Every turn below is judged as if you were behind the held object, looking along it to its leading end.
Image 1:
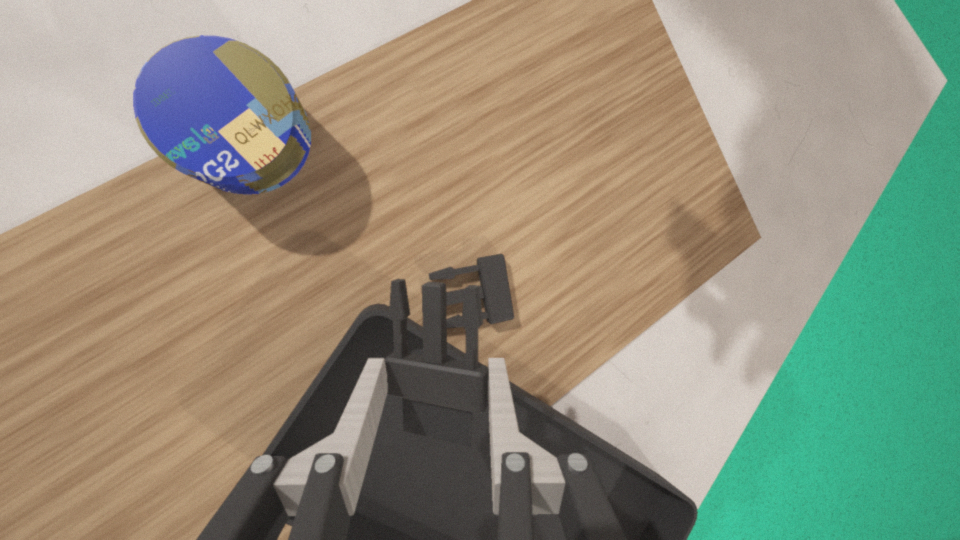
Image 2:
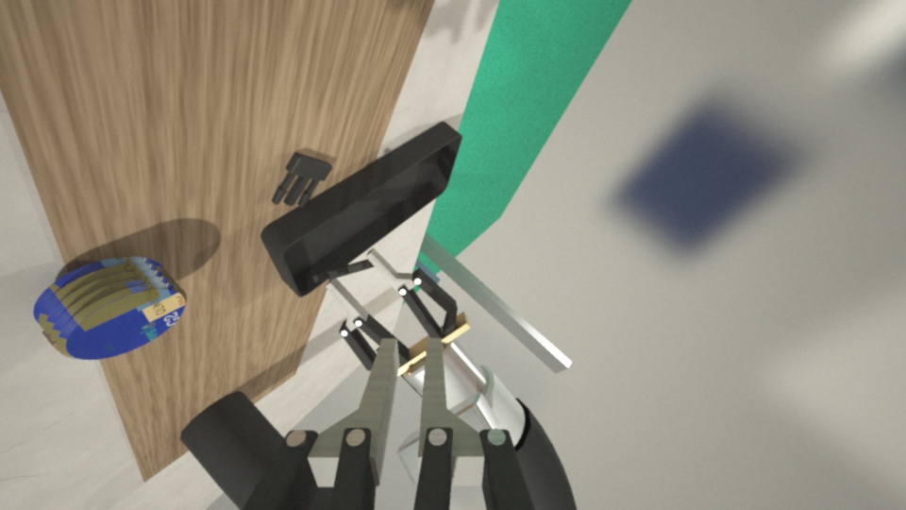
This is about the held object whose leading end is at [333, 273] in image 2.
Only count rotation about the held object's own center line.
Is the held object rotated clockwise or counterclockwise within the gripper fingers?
Counterclockwise
